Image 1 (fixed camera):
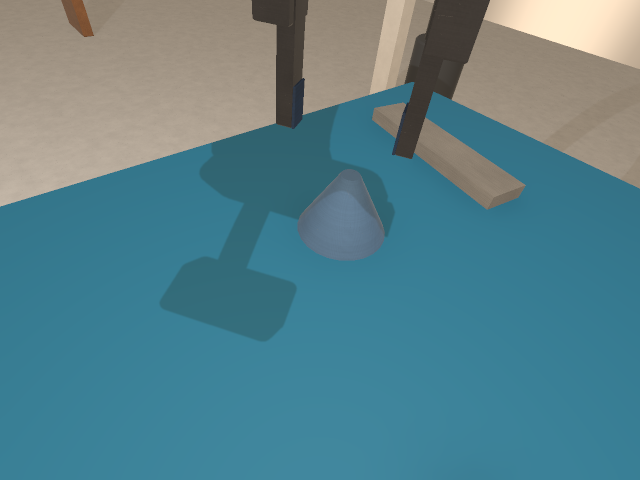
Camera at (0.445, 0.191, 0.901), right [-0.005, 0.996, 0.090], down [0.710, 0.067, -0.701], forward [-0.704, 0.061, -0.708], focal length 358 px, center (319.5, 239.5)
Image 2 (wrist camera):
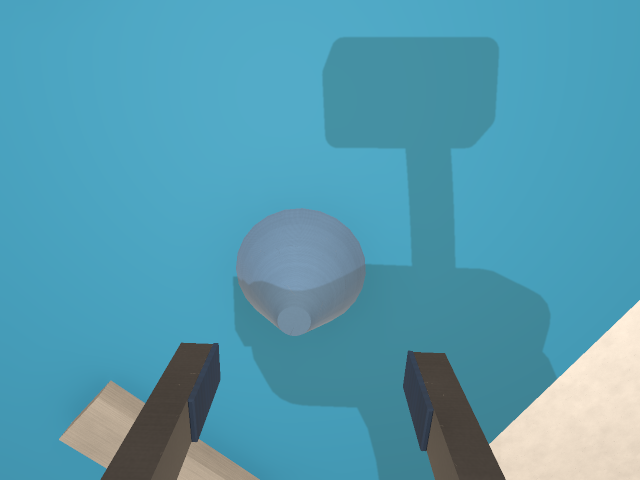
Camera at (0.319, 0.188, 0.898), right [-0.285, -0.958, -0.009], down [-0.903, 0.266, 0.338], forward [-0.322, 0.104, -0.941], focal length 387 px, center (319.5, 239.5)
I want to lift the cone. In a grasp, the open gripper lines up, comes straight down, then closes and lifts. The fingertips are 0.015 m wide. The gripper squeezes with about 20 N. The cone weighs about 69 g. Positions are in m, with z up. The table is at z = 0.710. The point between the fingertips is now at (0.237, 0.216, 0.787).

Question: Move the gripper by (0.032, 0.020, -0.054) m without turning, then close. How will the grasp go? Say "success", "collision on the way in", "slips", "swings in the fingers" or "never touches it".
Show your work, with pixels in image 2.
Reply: Open fingertips: (182, 241) and (323, 246)
Their height above the table: 0.023 m
Way in: a finger hits the cone at (323, 264).
Answer: collision on the way in
